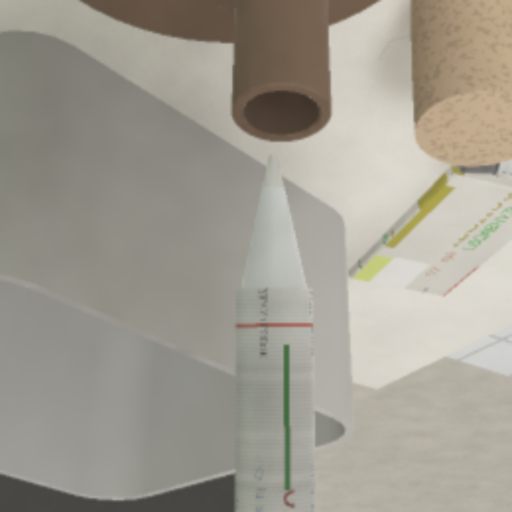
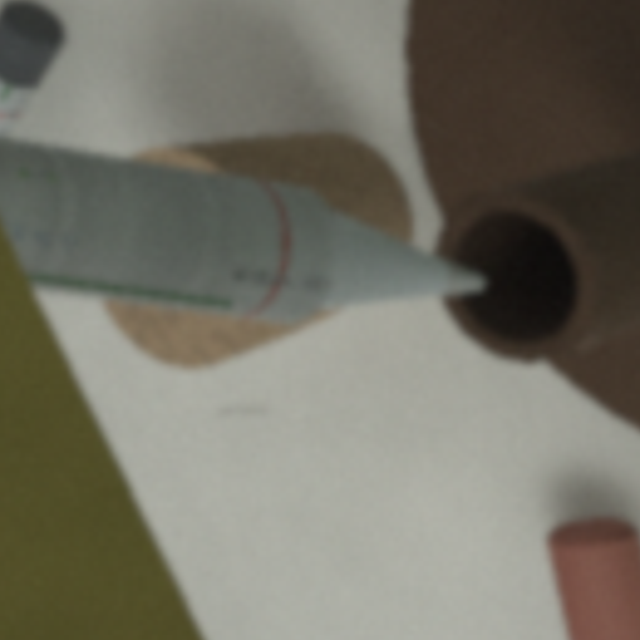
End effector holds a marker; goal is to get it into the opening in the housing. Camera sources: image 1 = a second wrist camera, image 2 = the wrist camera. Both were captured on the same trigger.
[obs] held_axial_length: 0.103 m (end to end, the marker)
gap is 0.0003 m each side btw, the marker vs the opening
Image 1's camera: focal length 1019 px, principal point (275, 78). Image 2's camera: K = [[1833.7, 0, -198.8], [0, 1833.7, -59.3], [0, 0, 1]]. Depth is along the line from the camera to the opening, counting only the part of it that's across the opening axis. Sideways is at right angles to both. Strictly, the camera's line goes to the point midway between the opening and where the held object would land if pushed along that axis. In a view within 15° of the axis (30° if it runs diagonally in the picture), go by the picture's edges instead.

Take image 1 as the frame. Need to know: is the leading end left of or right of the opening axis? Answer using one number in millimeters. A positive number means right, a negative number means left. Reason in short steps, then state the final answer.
Leading end at (272, 155), opening at (281, 114)
Gap along the axis ≈ 8.4 mm
Pushed straight in, it lands at (273, 113)
Its miss has a component of 8.5 px left
Scale that way ≈ 5.93 px/mm
Offset = 8.5 / 5.93 = 1.4 mm
=> -1.4
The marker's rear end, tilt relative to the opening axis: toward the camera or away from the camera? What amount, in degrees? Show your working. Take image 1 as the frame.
If it were straight, the marker would be seen about 56° from end-on
It's seen about 80° from end-on
Its rear end leans 80 - 56 = 24° away from the camera, so its leading end points toward the camera
=> 24° away
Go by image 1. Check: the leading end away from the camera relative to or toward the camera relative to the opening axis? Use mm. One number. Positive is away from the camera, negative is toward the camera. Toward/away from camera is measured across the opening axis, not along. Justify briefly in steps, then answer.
Image 1: leading end at (272, 155), opening at (281, 114)
Image 2: leading end at (479, 282), opening at (511, 276)
Let g be the gap along the axis, d the offset away from image 1's camera, and s the offset to the right in image 1
s ≈ -1.4 mm
In image 1 it looks 6.6 mm out along the axis: 0.81 g + 0.59 d = 6.6
In image 2 it looks -0.4 mm across the axis (down is positive): -0.86 d + 0.5 s = -0.4
Solving: g = 8.4 mm, d = -0.3 mm
=> -0.3
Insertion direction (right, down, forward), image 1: [0.00, -0.79, 0.61]
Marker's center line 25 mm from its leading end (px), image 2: (261, 250)
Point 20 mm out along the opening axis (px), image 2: (403, 313)
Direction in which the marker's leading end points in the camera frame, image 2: [0.91, 0.18, 0.37]
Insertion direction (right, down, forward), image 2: [0.75, -0.04, 0.67]
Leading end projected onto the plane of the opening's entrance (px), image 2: (522, 268)
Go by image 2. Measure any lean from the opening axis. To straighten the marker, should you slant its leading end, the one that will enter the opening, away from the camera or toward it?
away
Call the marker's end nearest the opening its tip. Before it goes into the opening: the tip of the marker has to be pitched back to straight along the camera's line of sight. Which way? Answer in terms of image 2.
Away from the lens
